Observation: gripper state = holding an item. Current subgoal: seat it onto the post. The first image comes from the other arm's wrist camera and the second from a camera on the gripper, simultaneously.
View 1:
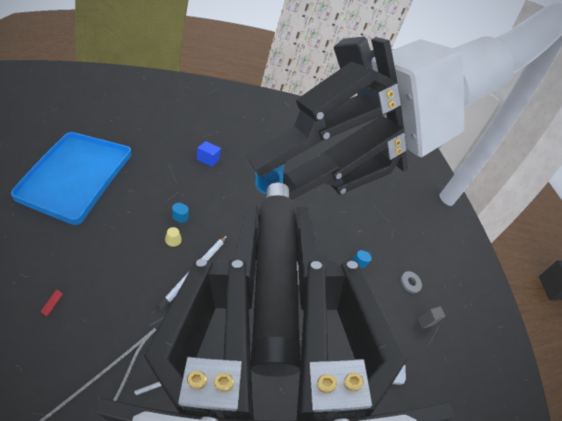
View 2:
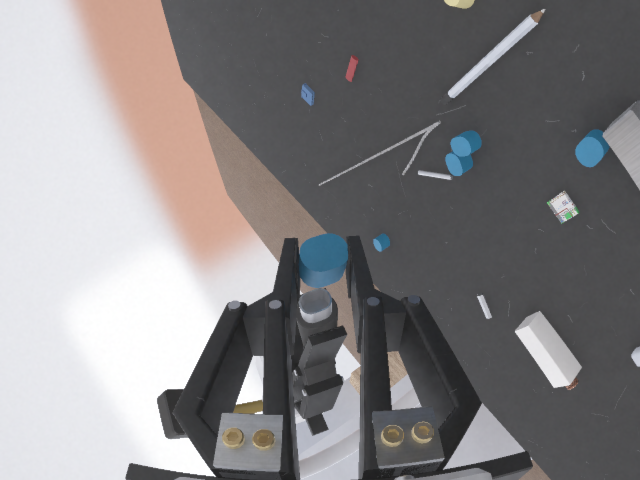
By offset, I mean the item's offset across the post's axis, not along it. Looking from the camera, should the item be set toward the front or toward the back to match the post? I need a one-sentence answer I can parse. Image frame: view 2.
It should be set toward the front.
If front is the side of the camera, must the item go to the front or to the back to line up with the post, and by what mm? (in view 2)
To the front, 8.0 mm.
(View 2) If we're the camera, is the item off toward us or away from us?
away from us
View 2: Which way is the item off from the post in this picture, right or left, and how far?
Right, 4.4 mm
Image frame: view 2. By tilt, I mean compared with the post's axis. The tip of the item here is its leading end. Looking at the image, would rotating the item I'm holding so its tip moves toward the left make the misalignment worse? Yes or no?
Yes
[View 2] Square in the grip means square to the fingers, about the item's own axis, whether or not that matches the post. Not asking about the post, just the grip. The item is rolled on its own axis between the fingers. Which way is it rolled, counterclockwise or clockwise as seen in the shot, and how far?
Counterclockwise, 21°
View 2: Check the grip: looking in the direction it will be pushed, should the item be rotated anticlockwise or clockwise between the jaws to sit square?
It should be rotated clockwise between the jaws.
